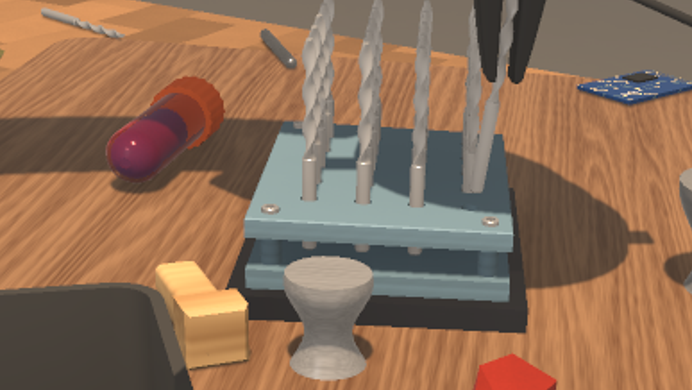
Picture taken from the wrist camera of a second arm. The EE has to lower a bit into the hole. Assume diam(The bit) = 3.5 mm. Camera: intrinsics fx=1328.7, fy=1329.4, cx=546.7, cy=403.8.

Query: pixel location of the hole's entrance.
[469, 207]

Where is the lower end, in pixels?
[475, 191]

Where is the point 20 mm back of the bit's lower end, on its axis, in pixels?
[490, 114]

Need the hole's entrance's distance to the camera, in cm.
33.7 cm

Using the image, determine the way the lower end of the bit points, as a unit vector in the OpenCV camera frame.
[-0.21, 0.85, 0.48]

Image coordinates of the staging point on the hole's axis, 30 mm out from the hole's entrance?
[476, 89]

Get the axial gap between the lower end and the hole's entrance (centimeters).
0.44 cm

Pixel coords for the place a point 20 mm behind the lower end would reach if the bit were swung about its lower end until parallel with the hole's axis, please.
[480, 112]

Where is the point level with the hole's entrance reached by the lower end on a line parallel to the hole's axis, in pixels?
[474, 207]

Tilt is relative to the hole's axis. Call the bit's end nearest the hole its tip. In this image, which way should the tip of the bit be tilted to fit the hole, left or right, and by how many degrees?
Right, 7 degrees
